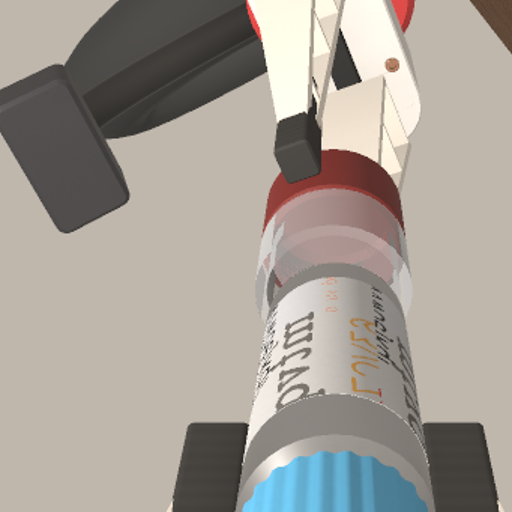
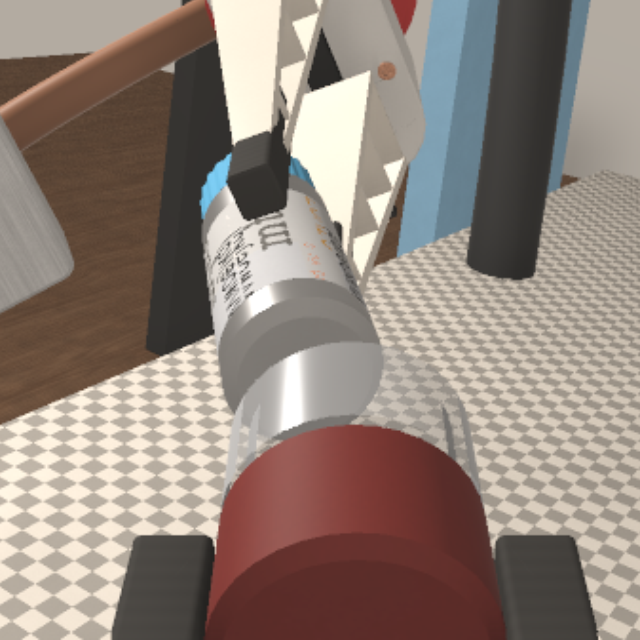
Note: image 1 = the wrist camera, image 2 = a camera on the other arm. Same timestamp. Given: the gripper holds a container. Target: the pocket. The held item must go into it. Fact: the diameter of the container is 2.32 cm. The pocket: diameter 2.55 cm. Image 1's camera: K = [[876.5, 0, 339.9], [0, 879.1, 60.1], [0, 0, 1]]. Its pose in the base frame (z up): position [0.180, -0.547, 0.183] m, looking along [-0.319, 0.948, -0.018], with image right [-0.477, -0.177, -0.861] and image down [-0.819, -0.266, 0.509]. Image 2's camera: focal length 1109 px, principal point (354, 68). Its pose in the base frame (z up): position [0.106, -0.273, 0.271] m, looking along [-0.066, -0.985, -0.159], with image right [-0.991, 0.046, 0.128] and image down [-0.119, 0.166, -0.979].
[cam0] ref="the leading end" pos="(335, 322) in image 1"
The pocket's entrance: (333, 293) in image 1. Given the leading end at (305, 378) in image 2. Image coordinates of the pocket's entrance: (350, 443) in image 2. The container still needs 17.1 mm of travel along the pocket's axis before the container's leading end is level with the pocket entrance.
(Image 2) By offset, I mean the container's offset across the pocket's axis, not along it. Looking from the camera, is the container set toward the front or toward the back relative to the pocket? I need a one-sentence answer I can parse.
It is set toward the back.

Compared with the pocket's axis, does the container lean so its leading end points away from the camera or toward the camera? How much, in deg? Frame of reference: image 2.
Toward, 3.8 degrees

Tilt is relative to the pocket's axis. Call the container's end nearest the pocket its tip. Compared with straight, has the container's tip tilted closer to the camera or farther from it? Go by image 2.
Closer to the camera.
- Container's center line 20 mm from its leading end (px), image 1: (335, 387)
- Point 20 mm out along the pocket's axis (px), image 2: (348, 348)
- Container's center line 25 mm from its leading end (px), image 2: (282, 292)
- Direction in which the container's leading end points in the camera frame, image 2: [0.19, 0.29, -0.94]
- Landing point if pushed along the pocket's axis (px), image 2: (302, 462)
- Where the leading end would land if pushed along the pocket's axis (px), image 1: (335, 263)

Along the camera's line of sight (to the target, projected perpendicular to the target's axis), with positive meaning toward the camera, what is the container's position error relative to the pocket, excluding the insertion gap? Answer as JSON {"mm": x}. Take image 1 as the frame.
{"mm": 6.6}

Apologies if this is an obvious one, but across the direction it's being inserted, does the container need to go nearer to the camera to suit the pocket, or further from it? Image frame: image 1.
further
